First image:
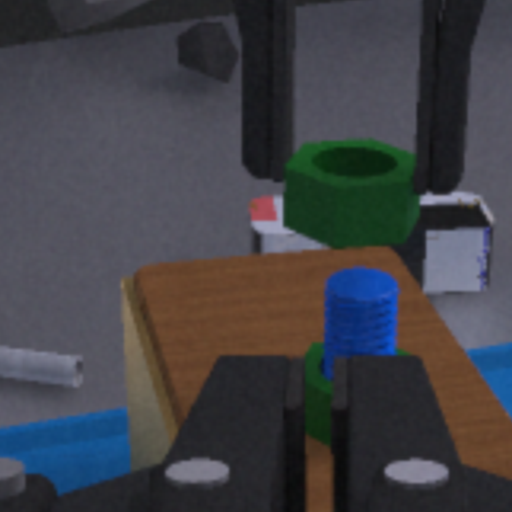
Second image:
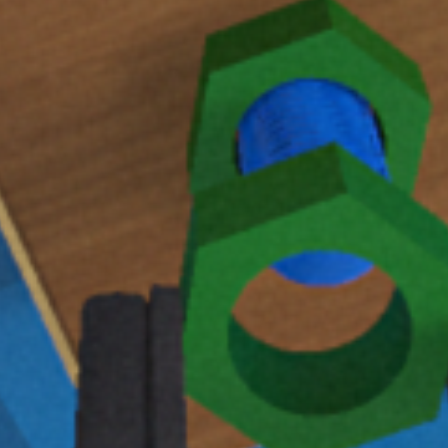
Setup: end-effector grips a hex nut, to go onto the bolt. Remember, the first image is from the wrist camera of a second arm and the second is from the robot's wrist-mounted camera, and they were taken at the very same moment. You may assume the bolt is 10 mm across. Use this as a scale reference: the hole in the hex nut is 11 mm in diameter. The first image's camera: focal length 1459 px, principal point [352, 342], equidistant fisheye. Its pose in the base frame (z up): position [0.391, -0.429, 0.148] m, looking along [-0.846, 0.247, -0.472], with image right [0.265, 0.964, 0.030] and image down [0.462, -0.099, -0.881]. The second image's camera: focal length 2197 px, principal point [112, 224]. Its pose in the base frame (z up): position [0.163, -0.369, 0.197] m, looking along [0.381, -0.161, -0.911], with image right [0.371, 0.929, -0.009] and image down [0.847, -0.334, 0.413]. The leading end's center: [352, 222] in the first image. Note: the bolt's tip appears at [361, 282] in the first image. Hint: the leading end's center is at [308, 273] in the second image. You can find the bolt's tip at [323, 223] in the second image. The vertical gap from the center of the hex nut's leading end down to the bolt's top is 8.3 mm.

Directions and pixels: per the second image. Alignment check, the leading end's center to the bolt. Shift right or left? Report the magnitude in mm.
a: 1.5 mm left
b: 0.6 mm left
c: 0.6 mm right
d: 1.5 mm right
d
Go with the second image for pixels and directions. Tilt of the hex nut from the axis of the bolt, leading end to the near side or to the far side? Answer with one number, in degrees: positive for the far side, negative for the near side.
0
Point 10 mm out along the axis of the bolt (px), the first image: [364, 212]
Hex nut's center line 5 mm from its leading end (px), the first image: [353, 187]
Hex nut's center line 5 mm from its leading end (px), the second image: [315, 308]
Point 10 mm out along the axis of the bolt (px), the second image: [336, 289]
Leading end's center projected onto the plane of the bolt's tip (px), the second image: [299, 219]
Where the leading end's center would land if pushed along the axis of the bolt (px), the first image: [350, 280]
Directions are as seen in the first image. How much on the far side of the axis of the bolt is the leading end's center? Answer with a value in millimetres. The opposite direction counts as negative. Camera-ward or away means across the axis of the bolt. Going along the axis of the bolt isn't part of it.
+0.4
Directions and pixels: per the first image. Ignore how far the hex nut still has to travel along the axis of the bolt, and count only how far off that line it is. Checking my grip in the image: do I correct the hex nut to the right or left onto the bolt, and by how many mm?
Right, 1.6 mm
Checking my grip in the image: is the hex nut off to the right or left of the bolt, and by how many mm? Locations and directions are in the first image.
Left, 1.6 mm
